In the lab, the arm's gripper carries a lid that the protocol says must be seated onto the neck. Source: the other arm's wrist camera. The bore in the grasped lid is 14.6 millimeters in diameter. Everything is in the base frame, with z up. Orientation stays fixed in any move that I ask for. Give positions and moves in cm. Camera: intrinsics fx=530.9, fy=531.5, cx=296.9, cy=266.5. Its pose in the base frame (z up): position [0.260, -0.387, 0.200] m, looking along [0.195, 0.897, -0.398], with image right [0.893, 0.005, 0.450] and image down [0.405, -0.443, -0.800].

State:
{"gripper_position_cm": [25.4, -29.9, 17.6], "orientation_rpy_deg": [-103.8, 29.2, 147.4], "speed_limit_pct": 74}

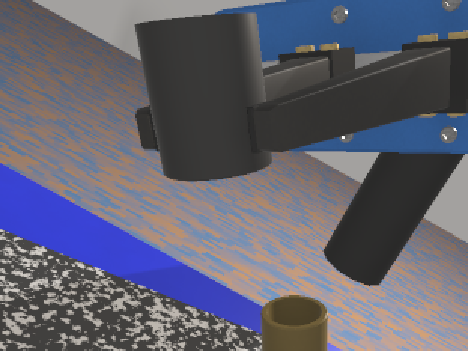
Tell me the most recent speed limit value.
74%
